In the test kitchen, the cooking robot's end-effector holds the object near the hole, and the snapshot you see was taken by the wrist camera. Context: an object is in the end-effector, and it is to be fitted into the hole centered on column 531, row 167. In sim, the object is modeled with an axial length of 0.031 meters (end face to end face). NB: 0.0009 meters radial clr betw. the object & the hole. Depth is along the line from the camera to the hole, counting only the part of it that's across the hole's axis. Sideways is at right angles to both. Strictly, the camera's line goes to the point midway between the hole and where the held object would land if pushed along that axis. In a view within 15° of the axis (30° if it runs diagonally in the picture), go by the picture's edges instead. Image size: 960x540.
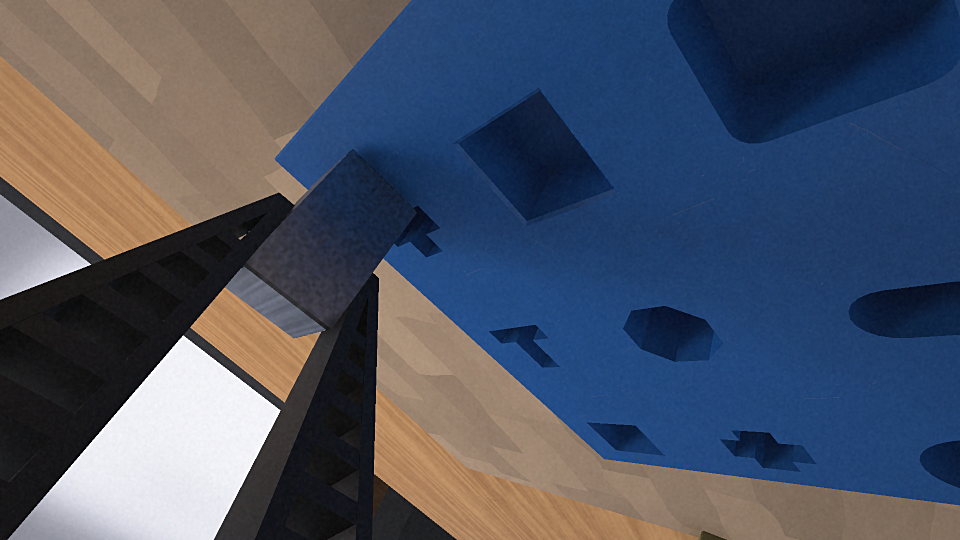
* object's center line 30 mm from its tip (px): [274, 303]
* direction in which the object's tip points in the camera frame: [0.41, -0.72, 0.56]
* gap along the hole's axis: 1.1 mm
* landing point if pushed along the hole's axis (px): [369, 190]

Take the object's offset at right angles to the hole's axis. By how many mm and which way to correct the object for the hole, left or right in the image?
21.1 mm right

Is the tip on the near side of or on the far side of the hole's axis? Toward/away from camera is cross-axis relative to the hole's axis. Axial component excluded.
far side

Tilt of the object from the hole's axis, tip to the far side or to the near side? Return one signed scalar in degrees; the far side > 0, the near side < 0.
0
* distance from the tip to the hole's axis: 40.1 mm
